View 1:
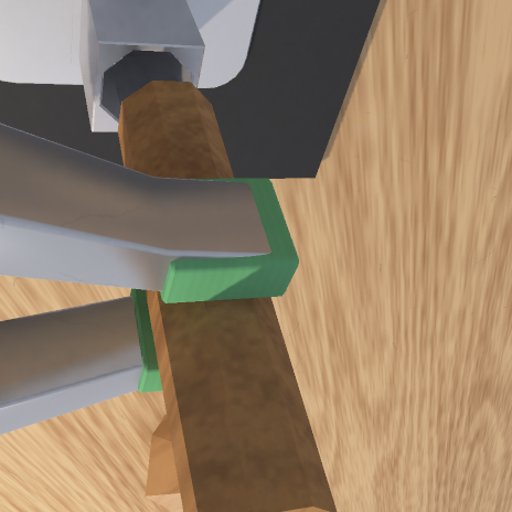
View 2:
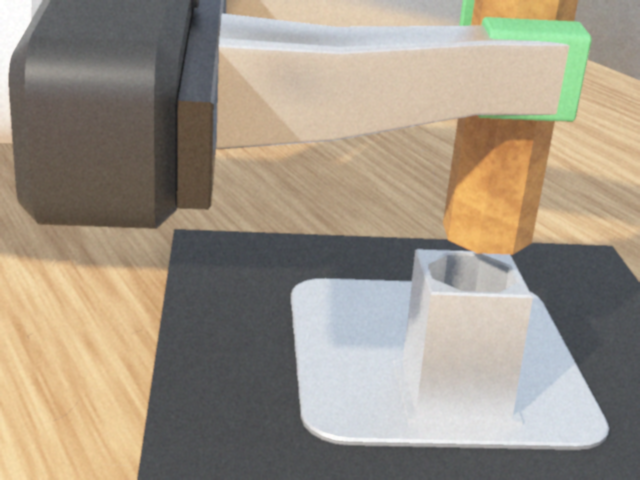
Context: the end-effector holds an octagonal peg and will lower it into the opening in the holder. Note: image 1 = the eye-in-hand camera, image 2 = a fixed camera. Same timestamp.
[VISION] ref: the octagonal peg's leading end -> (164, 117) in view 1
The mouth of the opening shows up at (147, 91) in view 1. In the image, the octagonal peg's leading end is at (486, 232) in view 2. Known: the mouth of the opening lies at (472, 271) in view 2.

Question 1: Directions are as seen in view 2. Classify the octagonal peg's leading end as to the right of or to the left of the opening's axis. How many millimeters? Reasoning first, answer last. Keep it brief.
Tip at (486, 232), opening at (472, 271)
Gap along the axis ≈ 10.3 mm
Pushed straight in, it lands at (481, 271)
Its miss has a component of 9.0 px to the right
Scale that way ≈ 4.23 px/mm
Offset = 9.0 / 4.23 = 2.1 mm
So: 2.1 mm right

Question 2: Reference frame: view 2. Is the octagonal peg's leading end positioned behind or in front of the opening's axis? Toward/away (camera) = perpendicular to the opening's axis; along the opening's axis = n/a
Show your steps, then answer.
View 2: tip at (486, 232), opening at (472, 271)
View 1: tip at (164, 117), opening at (147, 91)
Let g be the gap along the axis, d the offset away from view 2's camera, and s the offset to the right in view 2
s ≈ 2.1 mm
In view 2 it looks 9.6 mm out along the axis: 0.91 g + 0.42 d = 9.6
In view 1 it looks 6.4 mm out along the axis: 0.57 g - 0.68 d + 0.46 s = 6.4
Solving: g = 10.3 mm, d = 0.6 mm
So: behind

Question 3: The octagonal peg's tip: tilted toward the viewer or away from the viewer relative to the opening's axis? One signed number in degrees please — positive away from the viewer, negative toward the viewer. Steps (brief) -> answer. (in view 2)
If it were straight, the octagonal peg would be seen about 67° from end-on
It's seen about 62° from end-on
Its back end leans 67 - 62 = 5° toward the viewer, so its tip points away from the viewer
So: 5
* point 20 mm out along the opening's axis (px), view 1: (162, 145)
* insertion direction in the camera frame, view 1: [-0.24, -0.70, 0.67]
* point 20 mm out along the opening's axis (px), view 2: (483, 194)
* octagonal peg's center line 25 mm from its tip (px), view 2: (503, 135)
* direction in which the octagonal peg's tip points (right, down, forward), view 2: [-0.07, 0.87, 0.49]
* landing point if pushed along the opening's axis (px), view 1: (156, 90)

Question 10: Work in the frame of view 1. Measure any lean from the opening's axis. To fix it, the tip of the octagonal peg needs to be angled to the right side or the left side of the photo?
It needs to be angled to the left side.

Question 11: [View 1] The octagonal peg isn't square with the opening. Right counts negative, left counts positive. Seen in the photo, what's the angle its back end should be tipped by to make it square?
-2°
